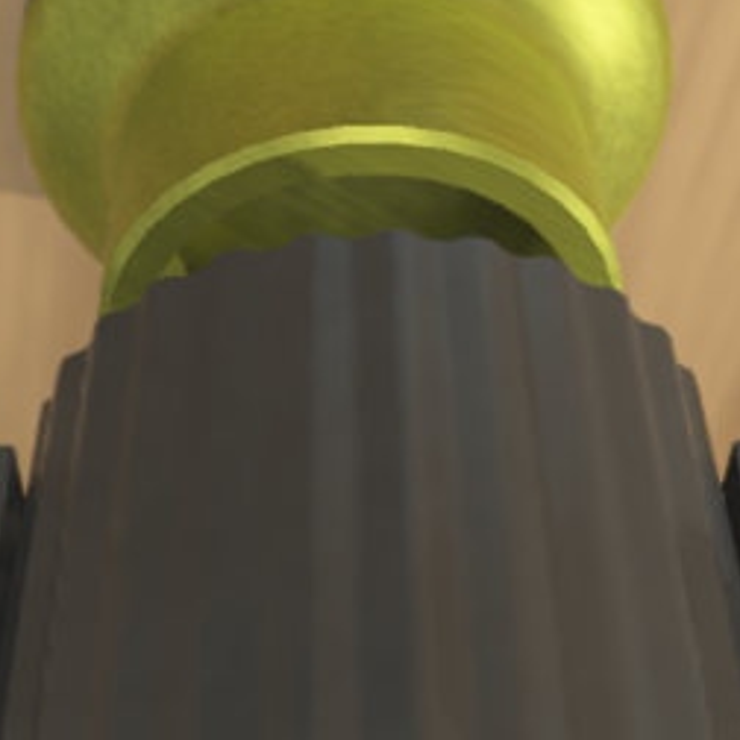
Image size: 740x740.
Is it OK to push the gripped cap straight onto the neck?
Yes. It's lined up and straight, so slide it straight on.
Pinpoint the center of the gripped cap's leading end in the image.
(372, 471)
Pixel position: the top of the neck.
(362, 340)
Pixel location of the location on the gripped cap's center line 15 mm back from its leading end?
(377, 672)
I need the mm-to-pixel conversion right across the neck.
14.8
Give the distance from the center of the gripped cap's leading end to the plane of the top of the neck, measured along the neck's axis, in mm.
12 mm
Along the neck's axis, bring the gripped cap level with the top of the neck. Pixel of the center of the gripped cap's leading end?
(363, 340)
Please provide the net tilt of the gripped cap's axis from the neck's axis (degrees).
2.3°
